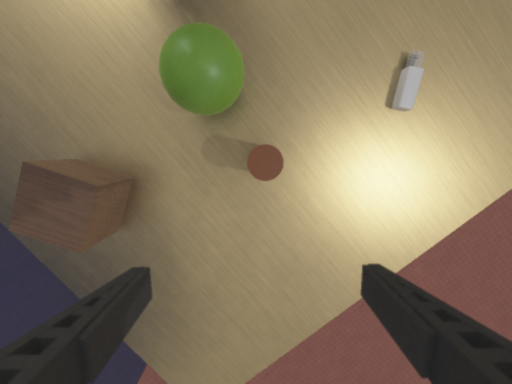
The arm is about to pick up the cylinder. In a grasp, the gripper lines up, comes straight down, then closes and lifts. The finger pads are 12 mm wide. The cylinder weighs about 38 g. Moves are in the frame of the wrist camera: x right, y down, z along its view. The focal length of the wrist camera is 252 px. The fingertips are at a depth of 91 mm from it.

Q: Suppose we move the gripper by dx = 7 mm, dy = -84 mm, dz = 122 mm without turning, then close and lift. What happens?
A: The fingers miss it, and close on air.

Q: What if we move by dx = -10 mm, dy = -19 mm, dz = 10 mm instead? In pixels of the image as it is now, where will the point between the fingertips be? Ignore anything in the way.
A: (232, 224)

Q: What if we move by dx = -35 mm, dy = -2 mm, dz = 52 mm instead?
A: (195, 245)
